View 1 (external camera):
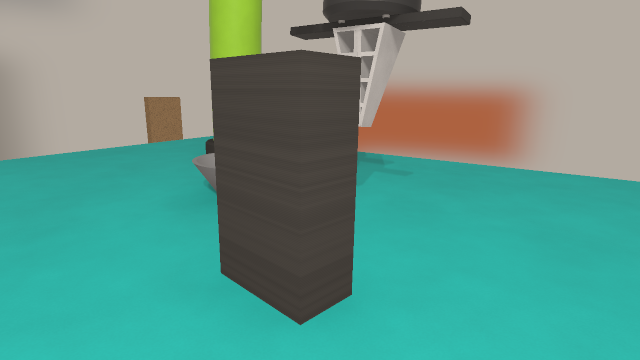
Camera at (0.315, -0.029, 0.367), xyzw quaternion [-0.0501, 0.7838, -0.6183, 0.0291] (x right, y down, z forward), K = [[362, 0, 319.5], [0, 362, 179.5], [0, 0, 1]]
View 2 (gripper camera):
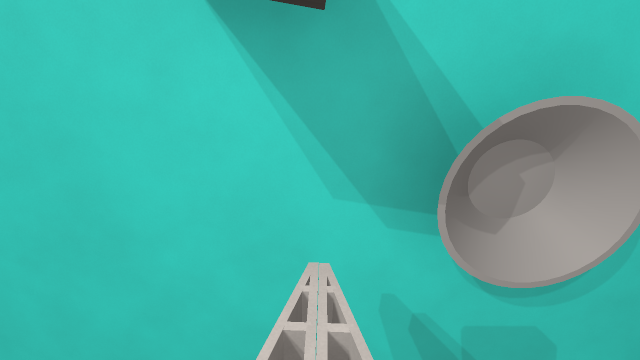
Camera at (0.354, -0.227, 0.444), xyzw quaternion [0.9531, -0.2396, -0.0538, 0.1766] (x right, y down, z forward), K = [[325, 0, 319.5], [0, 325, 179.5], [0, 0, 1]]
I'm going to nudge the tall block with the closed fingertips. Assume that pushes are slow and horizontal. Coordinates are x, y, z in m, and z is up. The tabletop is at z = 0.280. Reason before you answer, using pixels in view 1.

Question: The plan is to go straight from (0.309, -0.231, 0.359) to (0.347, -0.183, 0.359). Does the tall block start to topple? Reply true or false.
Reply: Center of mass: (282, 179)
Path: (372, 108) to (286, 111)
The push is 0.079 m up, and the edge of the base is 0.016 m past the center of mass.
Tipping takes table friction over about 0.2, and most tables have more.
Answer: true
